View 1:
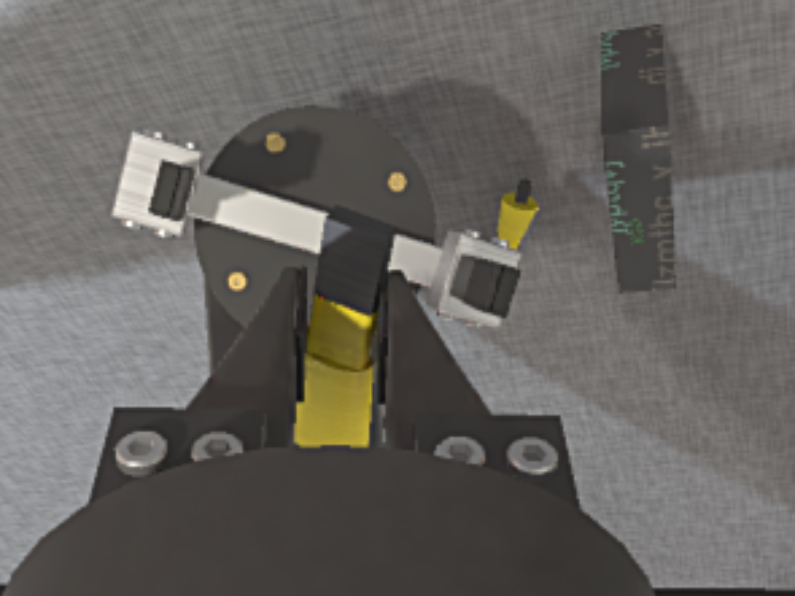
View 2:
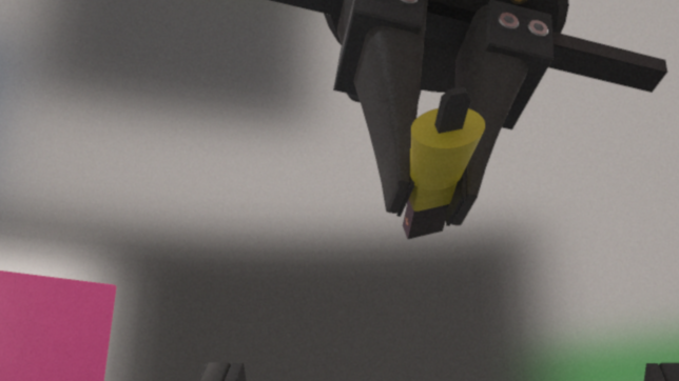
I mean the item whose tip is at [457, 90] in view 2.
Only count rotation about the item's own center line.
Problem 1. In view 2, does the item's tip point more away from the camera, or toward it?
toward
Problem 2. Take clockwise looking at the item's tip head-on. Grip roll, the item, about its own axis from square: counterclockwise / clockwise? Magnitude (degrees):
counterclockwise, 23 degrees
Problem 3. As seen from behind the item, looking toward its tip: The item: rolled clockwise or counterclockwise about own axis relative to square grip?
clockwise
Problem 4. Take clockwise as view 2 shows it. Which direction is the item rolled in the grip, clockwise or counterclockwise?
counterclockwise
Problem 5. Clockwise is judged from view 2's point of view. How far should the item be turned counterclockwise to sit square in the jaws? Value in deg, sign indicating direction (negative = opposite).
-23
